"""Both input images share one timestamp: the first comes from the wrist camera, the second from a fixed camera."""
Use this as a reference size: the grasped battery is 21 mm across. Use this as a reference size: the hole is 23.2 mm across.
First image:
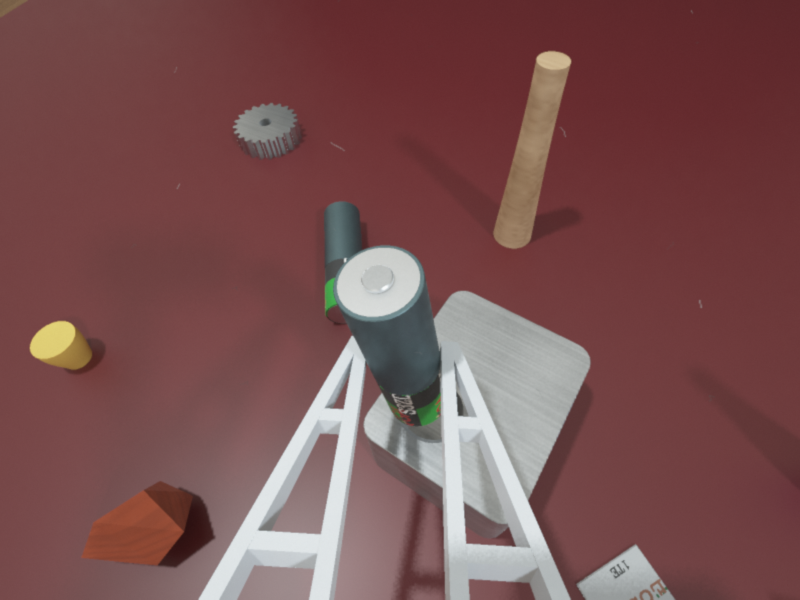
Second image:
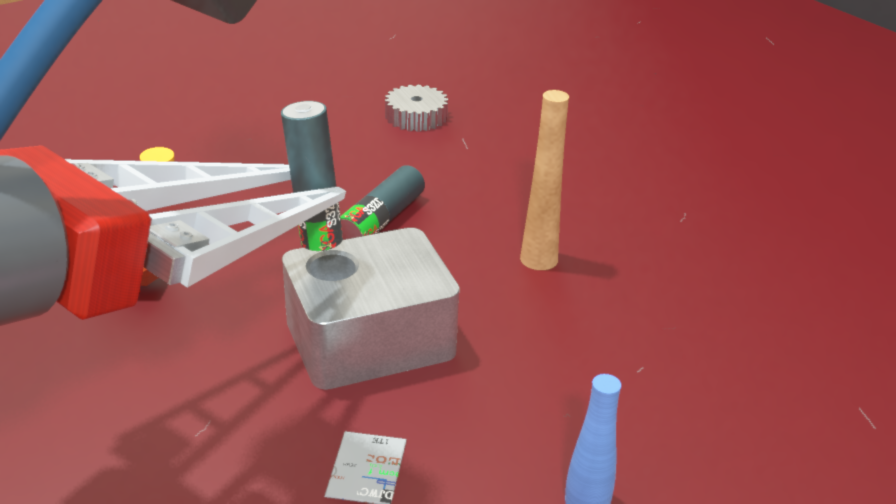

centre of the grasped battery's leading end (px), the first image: (418, 397)
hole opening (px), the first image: (432, 407)
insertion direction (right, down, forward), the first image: [0.04, 0.56, 0.83]
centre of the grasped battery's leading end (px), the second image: (322, 240)
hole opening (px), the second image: (332, 265)
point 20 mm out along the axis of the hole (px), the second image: (331, 232)
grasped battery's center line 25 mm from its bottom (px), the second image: (315, 196)
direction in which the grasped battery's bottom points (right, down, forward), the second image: [0.06, 0.85, 0.52]
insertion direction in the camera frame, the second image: [-0.04, 0.81, 0.58]
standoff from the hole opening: 13.0 mm
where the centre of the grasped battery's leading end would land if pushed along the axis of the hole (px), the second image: (323, 262)
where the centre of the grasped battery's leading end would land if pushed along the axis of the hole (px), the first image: (418, 409)

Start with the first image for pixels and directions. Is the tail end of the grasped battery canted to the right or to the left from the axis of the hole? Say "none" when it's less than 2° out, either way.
left

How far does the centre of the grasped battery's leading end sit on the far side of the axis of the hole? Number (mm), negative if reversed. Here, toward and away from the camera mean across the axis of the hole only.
-1.1

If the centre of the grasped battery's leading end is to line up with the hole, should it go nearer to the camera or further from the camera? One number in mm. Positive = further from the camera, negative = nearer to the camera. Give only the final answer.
1.1
